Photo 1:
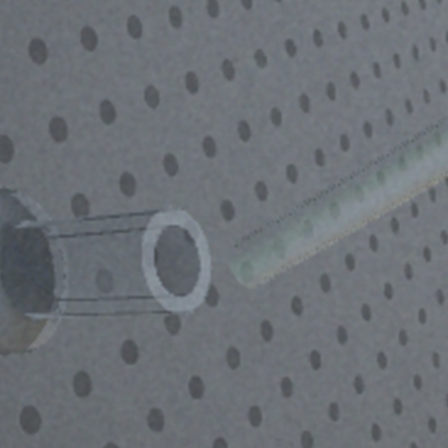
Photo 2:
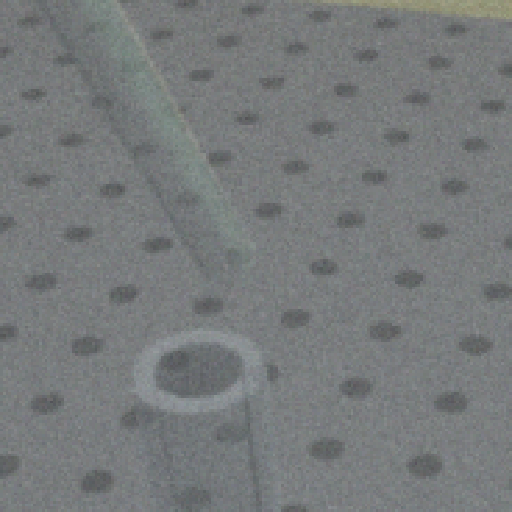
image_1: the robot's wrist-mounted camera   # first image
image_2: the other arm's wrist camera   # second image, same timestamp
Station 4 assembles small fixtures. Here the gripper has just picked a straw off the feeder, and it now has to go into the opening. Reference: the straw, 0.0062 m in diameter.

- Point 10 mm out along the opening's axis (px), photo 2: (187, 295)
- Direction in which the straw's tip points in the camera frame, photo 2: [0.30, 0.50, 0.81]
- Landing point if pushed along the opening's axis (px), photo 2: (242, 377)
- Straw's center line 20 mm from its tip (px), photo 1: (364, 195)
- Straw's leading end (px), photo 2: (228, 260)
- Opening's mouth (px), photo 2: (198, 370)
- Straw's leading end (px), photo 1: (242, 266)

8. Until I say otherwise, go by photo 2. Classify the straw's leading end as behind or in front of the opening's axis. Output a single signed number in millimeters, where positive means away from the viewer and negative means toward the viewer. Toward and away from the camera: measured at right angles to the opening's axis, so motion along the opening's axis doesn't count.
-2

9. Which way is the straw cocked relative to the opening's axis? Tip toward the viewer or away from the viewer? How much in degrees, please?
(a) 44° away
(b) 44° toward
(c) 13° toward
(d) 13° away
d

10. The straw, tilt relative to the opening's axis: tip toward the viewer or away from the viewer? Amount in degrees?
Away, 13°
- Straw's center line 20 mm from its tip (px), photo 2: (149, 124)
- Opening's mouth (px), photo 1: (177, 260)

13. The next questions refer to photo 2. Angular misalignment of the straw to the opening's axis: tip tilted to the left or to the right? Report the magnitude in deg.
Right, 17°
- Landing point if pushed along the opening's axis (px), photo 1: (155, 273)
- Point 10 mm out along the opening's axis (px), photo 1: (232, 256)
